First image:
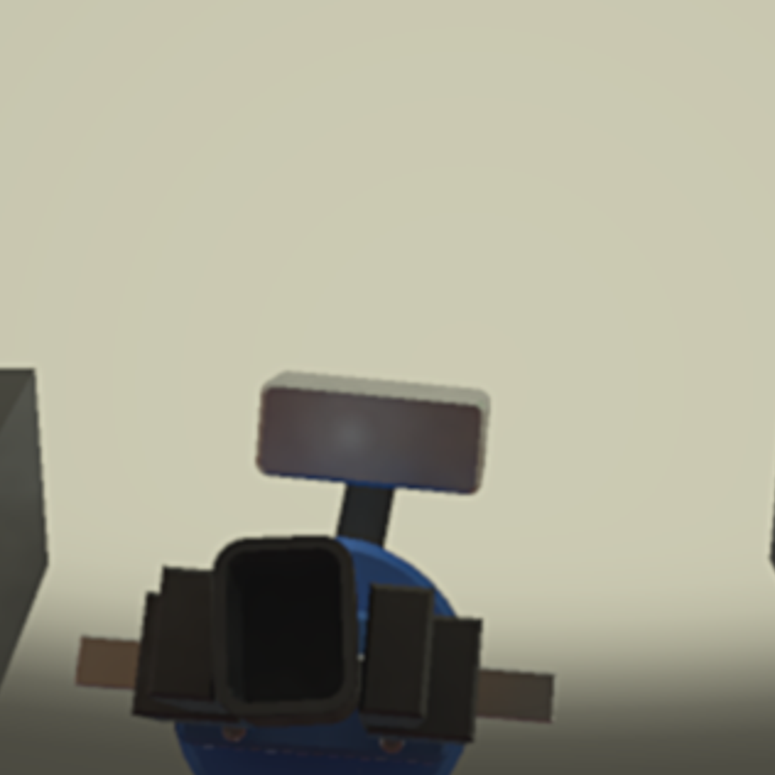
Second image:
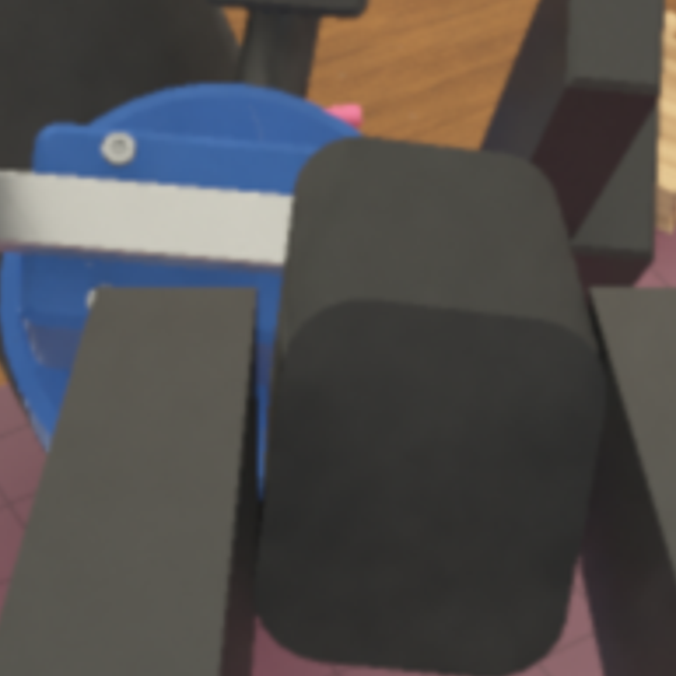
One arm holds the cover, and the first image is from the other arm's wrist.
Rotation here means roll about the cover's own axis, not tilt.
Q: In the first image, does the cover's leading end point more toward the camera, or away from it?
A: toward

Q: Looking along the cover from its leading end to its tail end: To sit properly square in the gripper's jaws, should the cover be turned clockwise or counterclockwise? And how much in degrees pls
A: clockwise, 7°

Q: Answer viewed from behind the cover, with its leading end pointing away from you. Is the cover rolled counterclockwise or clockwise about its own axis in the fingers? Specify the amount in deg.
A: clockwise, 7°

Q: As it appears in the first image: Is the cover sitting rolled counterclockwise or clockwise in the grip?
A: counterclockwise
